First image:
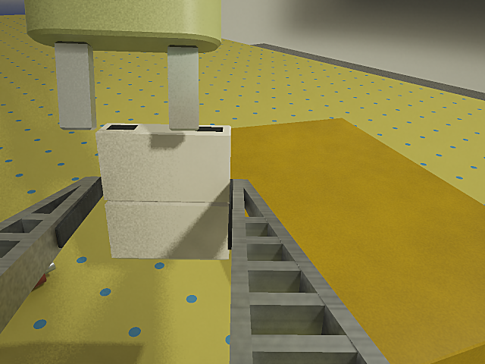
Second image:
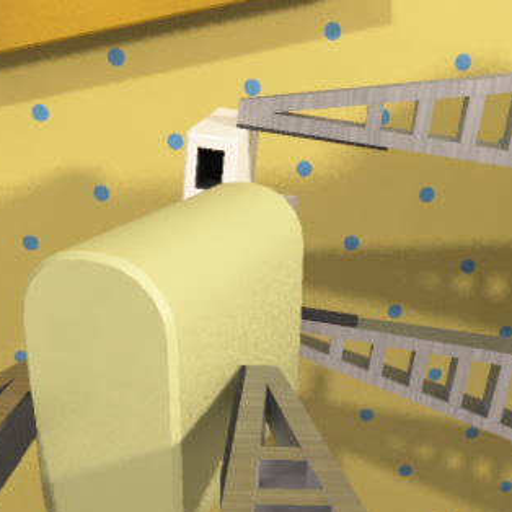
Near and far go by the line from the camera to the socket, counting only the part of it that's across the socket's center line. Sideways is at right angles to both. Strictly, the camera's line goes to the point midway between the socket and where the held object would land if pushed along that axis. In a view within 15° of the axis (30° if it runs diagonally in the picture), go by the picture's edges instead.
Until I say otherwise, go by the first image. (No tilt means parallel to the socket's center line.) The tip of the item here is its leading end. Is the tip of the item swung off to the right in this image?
No.
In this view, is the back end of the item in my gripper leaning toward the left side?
No
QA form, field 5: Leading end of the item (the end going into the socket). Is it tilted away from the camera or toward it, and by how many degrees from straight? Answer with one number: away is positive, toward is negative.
-14°
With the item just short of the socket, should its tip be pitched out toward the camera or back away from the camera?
Back away from the camera
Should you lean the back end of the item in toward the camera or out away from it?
toward
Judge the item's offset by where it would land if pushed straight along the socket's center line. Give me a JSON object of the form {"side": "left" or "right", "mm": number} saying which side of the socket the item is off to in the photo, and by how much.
{"side": "left", "mm": 7.6}
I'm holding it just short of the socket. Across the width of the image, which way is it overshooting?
To the left.
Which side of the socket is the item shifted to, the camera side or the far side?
The camera side, 13.3 mm.
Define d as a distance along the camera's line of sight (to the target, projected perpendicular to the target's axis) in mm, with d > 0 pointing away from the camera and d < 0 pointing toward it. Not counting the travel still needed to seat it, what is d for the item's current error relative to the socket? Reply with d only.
-13.3
